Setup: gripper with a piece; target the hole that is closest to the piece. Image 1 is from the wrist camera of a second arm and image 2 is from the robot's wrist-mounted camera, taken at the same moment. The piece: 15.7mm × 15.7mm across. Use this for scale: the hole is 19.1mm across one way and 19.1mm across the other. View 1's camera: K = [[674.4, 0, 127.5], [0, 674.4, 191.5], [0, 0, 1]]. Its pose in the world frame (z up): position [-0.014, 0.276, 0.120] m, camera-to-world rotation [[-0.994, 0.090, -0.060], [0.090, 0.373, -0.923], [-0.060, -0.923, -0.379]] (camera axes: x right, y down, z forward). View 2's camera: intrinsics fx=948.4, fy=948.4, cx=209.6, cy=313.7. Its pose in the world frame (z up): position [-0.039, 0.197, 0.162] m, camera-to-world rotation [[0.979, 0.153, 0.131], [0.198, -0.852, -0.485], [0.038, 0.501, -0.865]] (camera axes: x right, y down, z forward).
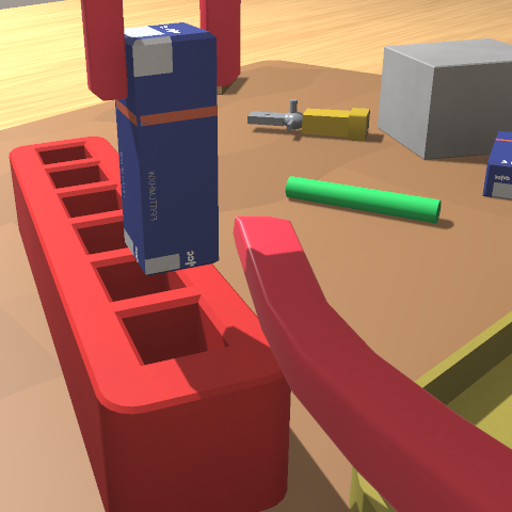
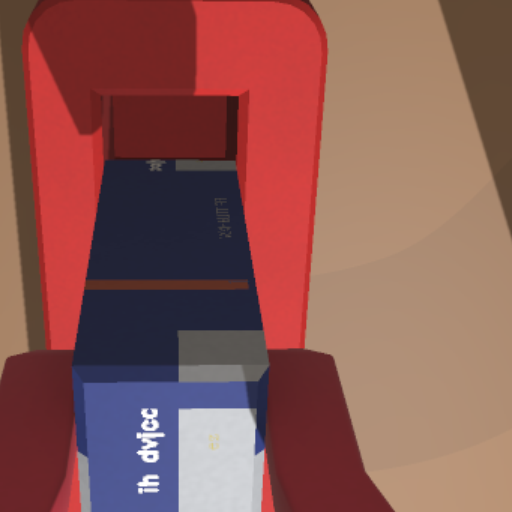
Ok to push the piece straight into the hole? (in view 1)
Yes. It's lined up and straight, so push it straight in.

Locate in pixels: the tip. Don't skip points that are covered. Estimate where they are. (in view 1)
[170, 254]

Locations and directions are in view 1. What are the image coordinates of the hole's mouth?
[173, 327]

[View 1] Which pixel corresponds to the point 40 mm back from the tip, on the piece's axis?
[162, 69]

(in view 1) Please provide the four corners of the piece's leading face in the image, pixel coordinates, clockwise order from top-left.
[130, 246], [189, 236], [212, 263], [149, 275]

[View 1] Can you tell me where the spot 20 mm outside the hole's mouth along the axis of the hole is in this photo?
[170, 247]

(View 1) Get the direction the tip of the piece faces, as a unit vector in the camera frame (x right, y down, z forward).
[0.06, 0.92, 0.38]

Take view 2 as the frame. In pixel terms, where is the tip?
[170, 216]

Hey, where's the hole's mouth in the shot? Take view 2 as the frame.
[170, 164]

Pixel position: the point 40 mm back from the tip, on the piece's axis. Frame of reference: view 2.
[171, 400]

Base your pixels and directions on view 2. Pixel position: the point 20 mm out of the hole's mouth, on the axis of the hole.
[170, 222]

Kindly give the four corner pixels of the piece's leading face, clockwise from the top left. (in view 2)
[113, 164], [226, 164], [223, 265], [117, 265]

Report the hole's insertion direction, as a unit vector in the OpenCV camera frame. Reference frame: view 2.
[-0.04, -0.50, 0.86]

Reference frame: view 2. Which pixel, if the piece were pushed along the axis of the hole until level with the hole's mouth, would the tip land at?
[170, 164]

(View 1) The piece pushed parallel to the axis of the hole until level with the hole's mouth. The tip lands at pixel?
[173, 327]
